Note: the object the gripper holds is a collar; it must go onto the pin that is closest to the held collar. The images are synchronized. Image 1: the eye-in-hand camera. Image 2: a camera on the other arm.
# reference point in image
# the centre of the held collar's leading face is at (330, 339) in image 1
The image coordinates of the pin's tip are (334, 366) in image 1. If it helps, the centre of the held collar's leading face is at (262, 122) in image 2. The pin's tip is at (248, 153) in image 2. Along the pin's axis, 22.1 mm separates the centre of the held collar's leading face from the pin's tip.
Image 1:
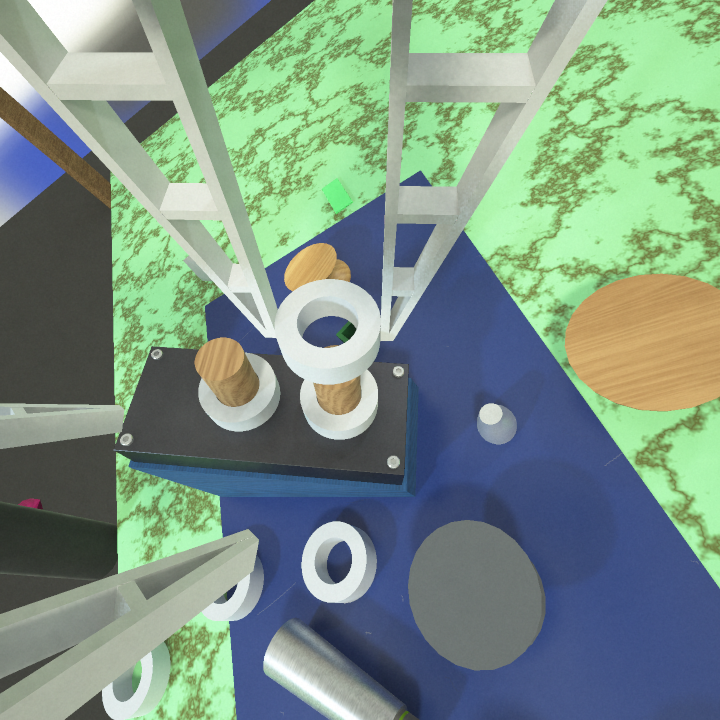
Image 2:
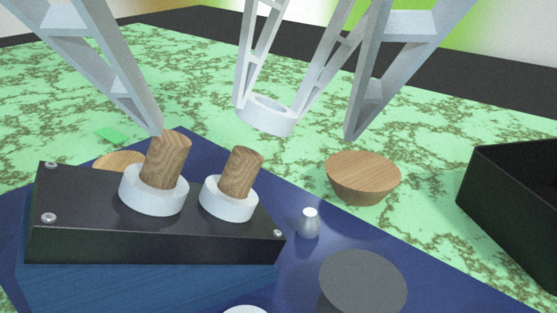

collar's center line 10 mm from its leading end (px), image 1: (328, 325)
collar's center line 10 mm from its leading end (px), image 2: (269, 108)
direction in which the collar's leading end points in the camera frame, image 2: [-0.41, 0.86, 0.31]
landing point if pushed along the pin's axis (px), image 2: (248, 153)
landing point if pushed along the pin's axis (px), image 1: (334, 366)
